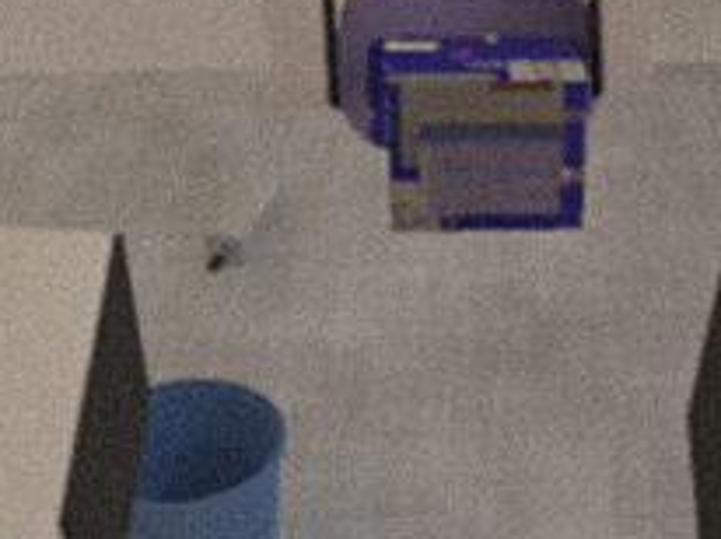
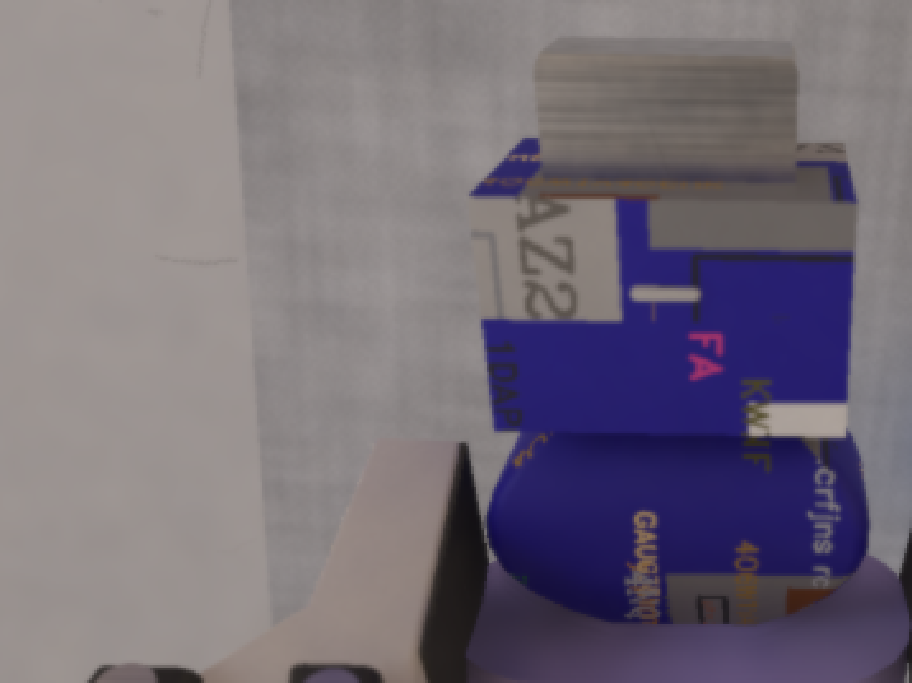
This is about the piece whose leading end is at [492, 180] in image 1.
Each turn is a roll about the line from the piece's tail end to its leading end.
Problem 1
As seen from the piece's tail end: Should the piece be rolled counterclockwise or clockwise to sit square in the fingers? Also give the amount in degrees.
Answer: clockwise, 3°
